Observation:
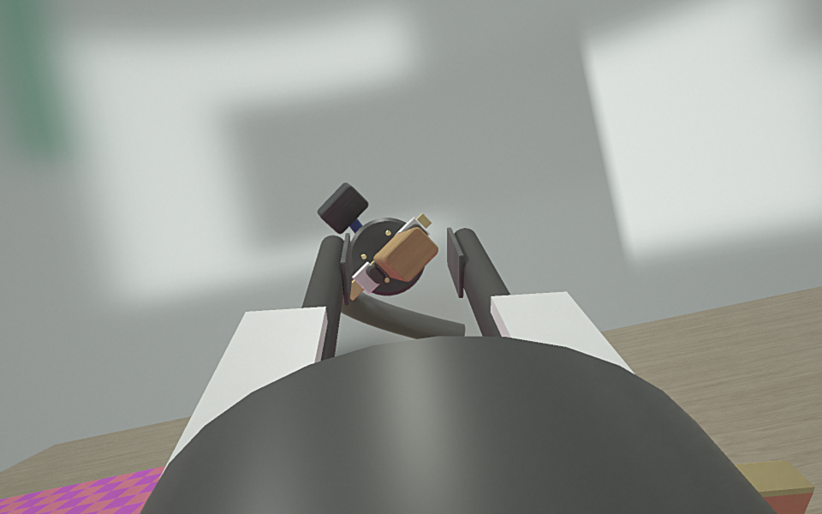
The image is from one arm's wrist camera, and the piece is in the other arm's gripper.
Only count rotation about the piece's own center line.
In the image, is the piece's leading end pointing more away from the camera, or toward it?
toward
